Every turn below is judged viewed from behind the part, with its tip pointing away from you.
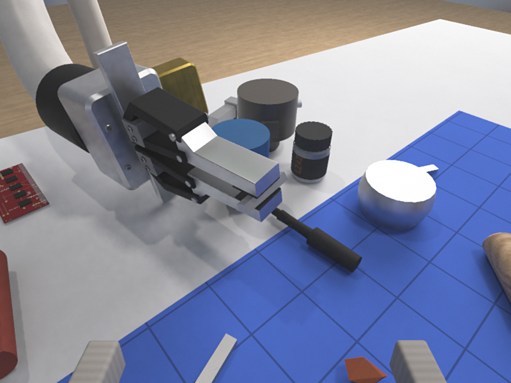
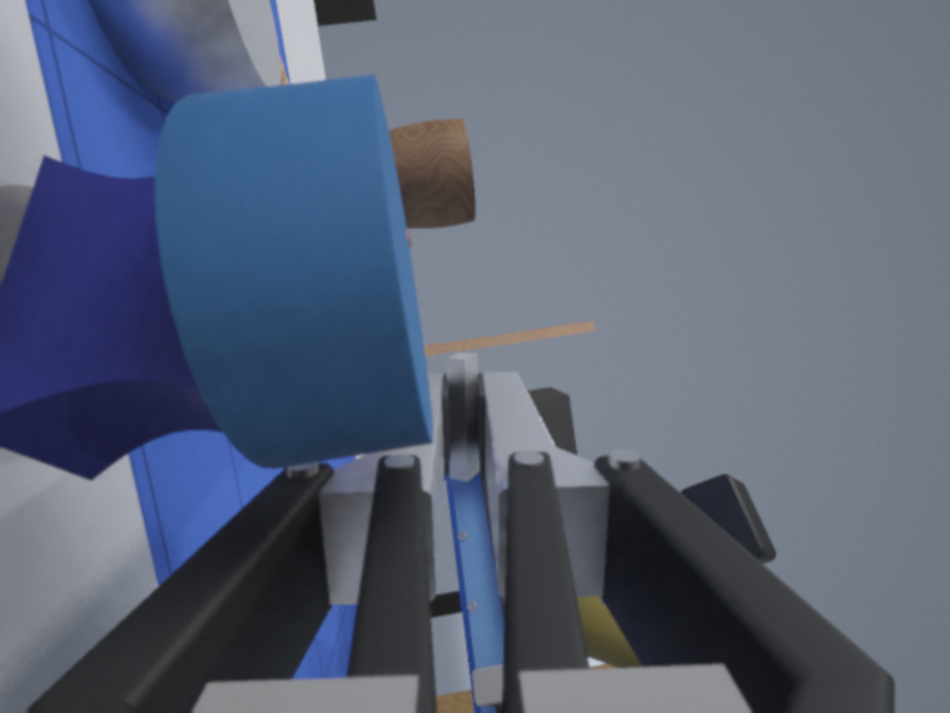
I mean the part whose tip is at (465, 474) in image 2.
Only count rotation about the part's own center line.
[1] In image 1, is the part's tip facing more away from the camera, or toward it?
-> Toward
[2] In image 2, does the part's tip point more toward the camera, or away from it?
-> Away
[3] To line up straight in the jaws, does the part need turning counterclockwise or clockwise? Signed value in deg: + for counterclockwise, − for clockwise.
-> 28
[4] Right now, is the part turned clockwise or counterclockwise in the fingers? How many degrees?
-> Clockwise, 28°
